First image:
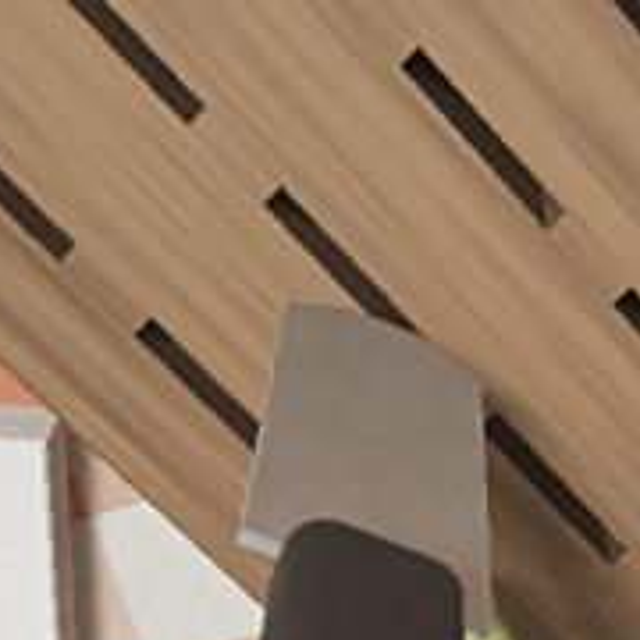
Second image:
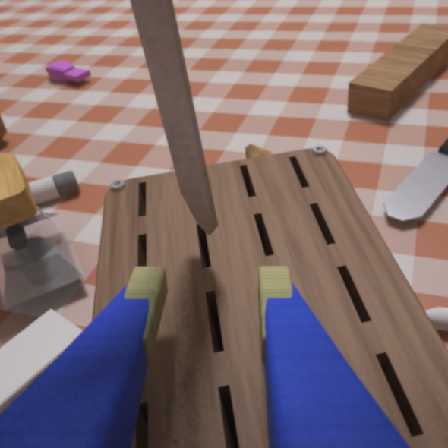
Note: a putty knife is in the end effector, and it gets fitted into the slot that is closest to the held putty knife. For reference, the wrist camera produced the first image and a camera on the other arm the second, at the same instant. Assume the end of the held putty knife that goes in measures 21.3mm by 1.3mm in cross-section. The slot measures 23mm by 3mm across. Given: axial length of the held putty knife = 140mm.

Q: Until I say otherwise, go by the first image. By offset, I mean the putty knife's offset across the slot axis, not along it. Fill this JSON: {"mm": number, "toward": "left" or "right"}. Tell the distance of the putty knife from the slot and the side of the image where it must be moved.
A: {"mm": 4.3, "toward": "left"}

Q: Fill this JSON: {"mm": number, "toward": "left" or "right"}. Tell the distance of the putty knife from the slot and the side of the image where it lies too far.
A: {"mm": 4.3, "toward": "right"}

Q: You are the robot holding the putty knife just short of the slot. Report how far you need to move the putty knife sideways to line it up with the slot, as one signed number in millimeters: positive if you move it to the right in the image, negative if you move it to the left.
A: -4.3 mm

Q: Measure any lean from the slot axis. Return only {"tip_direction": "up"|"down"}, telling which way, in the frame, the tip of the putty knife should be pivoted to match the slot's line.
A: {"tip_direction": "down"}

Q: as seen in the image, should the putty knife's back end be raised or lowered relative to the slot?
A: it should be raised.

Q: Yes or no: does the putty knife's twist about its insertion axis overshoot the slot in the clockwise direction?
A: No

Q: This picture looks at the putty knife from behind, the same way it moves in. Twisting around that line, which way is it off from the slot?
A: Counterclockwise.

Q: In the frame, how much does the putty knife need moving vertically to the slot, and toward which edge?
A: 2.7 mm, toward the top edge

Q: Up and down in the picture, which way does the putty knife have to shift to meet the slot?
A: Up

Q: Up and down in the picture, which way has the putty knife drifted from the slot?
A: Down
